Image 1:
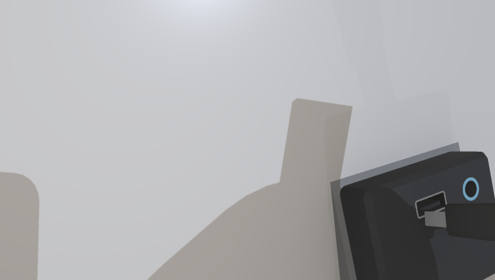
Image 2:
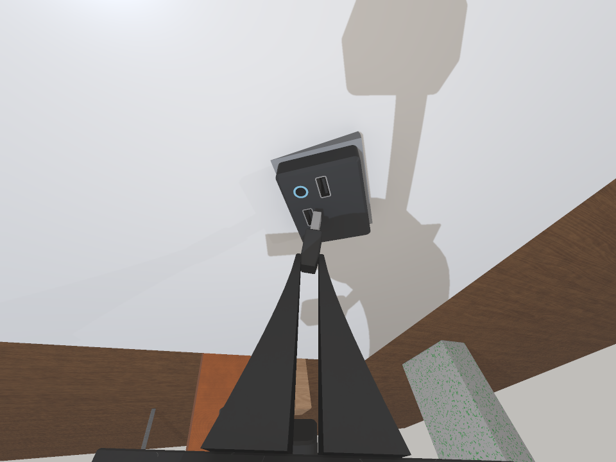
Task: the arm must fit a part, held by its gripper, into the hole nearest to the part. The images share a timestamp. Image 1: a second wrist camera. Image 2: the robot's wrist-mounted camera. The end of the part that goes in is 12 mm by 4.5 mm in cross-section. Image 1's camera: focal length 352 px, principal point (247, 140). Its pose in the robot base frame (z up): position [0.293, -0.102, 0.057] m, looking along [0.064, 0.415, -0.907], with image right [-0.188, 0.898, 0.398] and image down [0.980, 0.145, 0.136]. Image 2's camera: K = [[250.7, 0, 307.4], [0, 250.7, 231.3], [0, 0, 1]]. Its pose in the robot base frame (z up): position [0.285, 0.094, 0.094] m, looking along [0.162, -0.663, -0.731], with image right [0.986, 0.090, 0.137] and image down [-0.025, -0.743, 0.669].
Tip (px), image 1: (442, 218)
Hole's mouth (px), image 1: (431, 204)
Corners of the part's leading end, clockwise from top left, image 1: (423, 211), (459, 211), (460, 226), (425, 225)
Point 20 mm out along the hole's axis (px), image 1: (494, 214)
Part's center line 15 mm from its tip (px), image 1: (475, 220)
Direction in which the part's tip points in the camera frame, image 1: [-0.08, 0.19, 0.98]
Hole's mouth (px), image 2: (310, 217)
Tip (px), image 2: (317, 216)
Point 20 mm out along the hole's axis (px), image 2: (309, 242)
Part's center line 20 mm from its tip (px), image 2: (311, 248)
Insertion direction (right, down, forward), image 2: [0.02, -0.71, 0.71]
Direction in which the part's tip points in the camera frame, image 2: [0.17, -0.87, 0.46]
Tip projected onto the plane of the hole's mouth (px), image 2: (317, 214)
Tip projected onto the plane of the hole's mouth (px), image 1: (436, 217)
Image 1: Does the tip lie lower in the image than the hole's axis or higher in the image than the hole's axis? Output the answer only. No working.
Lower
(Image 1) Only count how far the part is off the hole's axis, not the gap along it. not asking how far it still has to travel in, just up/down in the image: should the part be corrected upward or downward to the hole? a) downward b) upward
b
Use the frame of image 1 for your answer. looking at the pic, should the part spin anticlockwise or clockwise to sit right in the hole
anticlockwise
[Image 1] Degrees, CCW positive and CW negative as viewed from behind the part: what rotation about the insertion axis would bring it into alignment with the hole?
16°
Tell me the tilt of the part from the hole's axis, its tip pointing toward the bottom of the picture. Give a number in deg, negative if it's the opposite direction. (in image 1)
6
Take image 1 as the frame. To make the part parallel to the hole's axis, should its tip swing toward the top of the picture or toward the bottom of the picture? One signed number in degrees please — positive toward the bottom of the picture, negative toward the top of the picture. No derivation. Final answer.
-6
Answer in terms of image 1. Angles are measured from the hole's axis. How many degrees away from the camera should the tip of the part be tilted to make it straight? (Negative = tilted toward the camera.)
-18°
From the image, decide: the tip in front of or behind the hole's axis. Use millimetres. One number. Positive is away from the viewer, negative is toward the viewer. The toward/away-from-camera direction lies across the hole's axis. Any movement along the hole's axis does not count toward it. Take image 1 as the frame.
3
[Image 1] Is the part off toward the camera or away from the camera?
away from the camera
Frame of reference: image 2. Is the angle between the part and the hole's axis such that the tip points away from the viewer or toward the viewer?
Toward
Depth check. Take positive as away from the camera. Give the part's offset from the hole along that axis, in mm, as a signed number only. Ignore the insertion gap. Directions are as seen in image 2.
-2
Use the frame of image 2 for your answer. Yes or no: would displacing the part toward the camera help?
No
